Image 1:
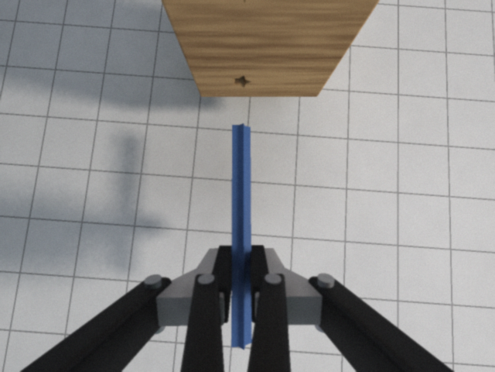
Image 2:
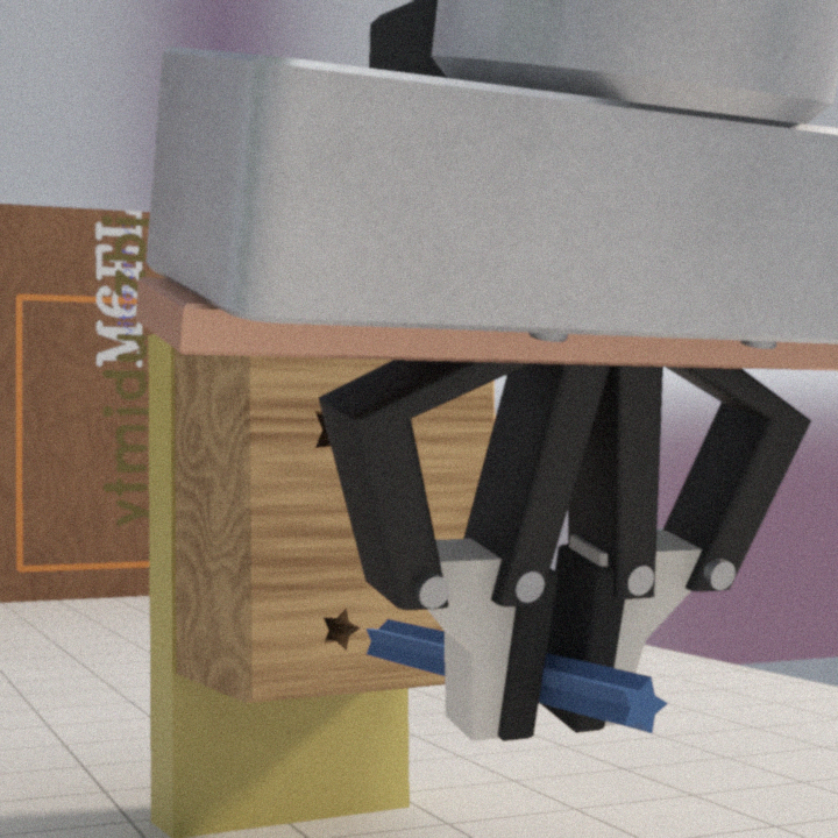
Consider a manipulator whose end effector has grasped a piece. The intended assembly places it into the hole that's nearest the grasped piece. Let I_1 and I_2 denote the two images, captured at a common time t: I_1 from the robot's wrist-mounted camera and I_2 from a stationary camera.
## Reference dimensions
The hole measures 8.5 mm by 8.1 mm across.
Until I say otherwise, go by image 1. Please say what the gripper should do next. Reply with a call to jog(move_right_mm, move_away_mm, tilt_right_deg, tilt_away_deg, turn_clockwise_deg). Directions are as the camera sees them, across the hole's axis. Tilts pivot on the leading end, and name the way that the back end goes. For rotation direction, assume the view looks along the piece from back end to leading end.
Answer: jog(0.1, 0.0, 0, 0, 0)
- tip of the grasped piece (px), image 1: x=240, y=127
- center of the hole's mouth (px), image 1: x=240, y=81
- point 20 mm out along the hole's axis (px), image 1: x=240, y=129
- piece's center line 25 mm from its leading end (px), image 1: x=240, y=189
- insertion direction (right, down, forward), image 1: [0.00, -1.00, 0.10]
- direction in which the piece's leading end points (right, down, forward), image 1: [0.00, -1.00, 0.10]
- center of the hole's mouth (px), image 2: x=340, y=629
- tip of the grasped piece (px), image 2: x=381, y=640
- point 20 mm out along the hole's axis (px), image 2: x=384, y=640
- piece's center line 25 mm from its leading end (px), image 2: x=446, y=656
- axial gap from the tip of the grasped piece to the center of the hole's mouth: 19.1 mm
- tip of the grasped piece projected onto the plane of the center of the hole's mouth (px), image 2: x=339, y=629
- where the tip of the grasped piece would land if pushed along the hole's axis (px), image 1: x=240, y=81
